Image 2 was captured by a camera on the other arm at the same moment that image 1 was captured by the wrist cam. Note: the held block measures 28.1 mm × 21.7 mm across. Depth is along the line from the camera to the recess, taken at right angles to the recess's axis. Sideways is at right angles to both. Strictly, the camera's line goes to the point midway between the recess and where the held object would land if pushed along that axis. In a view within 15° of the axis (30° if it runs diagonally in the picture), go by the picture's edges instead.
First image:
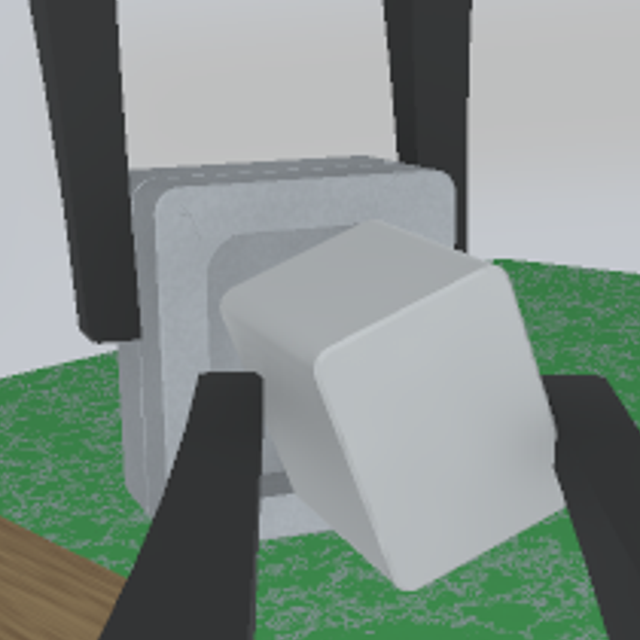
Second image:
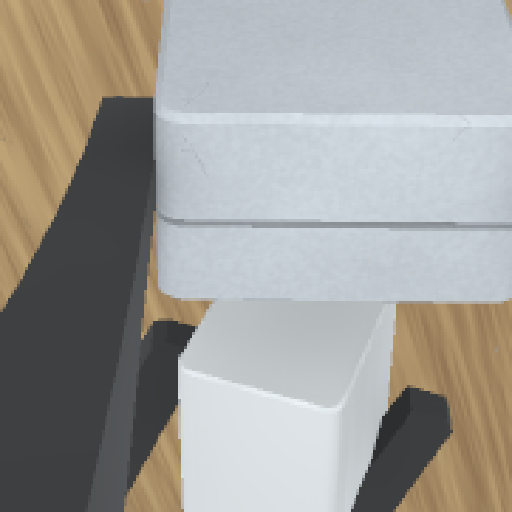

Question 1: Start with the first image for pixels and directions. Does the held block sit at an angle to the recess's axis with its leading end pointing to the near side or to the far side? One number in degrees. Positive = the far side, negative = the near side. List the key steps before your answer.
Leading end at (339, 362)
20 mm back along its center line: (417, 411)
If it were straight, that would be at (415, 404)
The difference has a component of 5.5 px to the far side
At about 8.52 px/mm, that's 5.5 / 8.52 = 0.6 mm
Its rear end leans asin(0.6 / 20) = 2° that way, so its leading end points to the near side
Final answer: -2
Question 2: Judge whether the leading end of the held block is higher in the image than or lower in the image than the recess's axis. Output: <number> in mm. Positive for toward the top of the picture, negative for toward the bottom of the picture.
1.5
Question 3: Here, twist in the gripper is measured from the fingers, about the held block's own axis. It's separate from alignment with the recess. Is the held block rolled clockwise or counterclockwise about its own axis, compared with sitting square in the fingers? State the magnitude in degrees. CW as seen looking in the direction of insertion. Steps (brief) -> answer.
Across its leading end, its midline runs from (261, 403) to (416, 322)
Square in the fingers, that would run from (254, 371) to (421, 354)
So it's rolled about 22° counterclockwise
Final answer: counterclockwise, 22°
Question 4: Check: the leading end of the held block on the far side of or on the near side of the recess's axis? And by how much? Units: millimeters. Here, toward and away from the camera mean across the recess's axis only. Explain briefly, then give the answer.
The first image: leading end at (339, 362), recess at (314, 362)
The second image: leading end at (292, 317), recess at (327, 183)
Let g be the gap along the axis, d the offset away from the first image's camera, and s the offset downward in the first image
s ≈ -1.5 mm
In the first image it looks 2.5 mm out along the axis: 0.43 g + 0.9 d + 0.01 s = 2.5
In the second image it looks 17.5 mm out along the axis: 0.83 g - 0.35 d - 0.44 s = 17.5
Solving: g = 17.9 mm, d = -5.7 mm
Final answer: near side, 5.7 mm
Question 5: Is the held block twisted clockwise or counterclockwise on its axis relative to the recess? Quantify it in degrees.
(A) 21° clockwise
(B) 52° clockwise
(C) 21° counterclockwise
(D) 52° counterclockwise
C
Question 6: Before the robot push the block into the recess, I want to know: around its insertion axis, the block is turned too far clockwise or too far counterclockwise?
Too far counterclockwise
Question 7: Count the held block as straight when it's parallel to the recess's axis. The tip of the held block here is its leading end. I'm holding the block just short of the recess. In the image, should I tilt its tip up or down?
Down
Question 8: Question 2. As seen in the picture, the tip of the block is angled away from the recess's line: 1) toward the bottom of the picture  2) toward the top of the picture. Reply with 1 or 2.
2
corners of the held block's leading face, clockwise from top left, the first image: (217, 297), (379, 216), (451, 421), (301, 502)
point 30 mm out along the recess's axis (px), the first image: (416, 421)
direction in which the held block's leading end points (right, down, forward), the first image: [-0.36, -0.29, 0.89]
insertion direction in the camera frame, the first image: [-0.34, -0.25, 0.90]
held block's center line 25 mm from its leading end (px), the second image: (288, 449)
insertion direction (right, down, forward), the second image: [0.01, -0.84, -0.54]
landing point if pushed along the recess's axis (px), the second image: (297, 203)
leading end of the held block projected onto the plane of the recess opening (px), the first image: (284, 332)
